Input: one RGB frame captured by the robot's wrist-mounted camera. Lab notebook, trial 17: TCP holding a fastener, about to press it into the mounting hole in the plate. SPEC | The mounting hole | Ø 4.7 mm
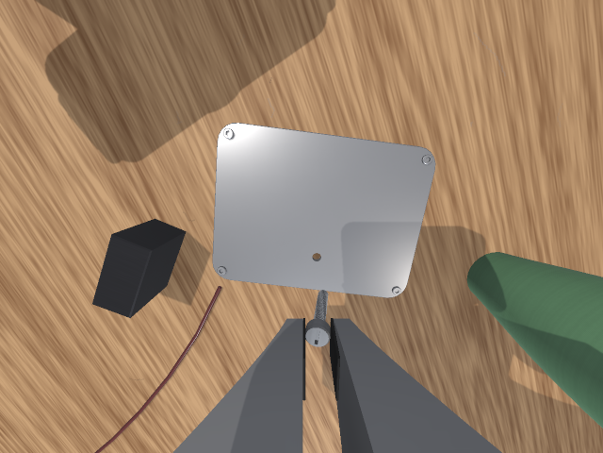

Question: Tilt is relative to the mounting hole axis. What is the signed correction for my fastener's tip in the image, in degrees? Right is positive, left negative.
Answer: -9°

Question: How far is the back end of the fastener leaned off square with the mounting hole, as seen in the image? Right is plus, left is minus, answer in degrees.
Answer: -9°

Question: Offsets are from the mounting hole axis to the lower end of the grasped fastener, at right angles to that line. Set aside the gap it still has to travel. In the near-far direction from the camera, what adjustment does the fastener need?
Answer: Move it nearer the camera.
